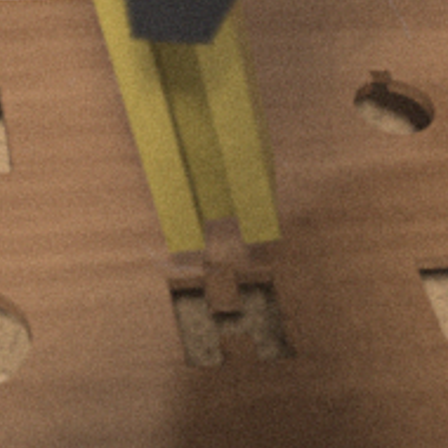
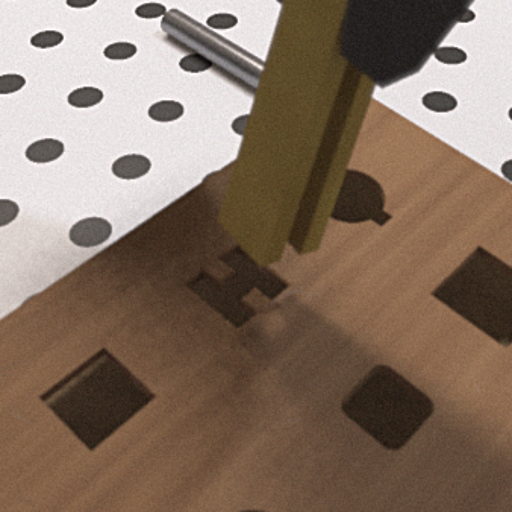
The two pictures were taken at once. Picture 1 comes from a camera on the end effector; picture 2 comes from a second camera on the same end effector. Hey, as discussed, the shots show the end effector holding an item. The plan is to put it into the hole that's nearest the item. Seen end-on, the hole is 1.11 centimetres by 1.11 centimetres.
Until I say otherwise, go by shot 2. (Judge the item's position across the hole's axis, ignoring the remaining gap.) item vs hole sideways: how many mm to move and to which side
3.7 mm, left

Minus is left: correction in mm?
-3.7 mm

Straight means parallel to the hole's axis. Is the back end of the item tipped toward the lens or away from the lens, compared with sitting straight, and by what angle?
Away from the lens, 13°

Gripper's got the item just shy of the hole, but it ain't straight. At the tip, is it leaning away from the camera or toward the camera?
Toward

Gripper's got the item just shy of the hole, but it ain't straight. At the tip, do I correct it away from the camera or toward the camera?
Away

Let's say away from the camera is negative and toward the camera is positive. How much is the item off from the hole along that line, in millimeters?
+1.2 mm

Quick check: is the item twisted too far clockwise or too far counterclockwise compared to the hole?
clockwise

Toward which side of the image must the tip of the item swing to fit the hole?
Right

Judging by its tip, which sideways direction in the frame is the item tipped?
Left
